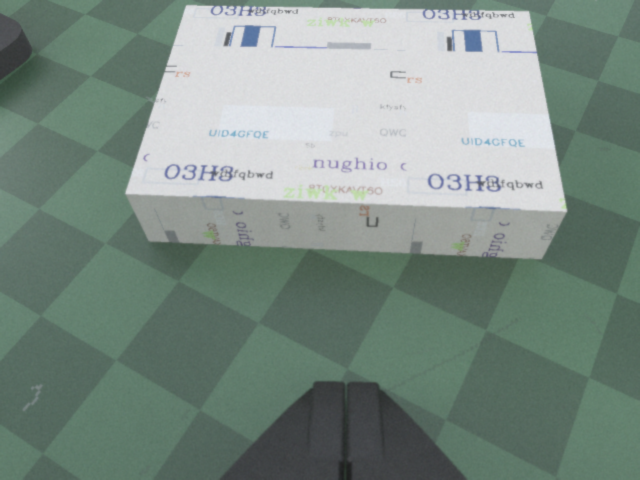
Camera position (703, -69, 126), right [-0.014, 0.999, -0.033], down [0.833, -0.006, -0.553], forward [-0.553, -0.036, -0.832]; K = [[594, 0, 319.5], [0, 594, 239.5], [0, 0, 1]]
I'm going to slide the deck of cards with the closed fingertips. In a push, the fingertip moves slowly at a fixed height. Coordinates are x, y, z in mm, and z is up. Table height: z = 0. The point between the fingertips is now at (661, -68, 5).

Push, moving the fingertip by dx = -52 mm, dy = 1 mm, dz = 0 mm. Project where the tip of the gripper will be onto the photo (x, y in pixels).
(346, 196)

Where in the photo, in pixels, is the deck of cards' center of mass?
(347, 120)

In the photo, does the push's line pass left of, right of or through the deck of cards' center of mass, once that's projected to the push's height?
Through it

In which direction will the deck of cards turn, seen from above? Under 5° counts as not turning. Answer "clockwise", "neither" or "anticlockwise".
neither

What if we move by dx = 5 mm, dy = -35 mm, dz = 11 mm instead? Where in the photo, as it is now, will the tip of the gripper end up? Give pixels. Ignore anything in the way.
(164, 400)
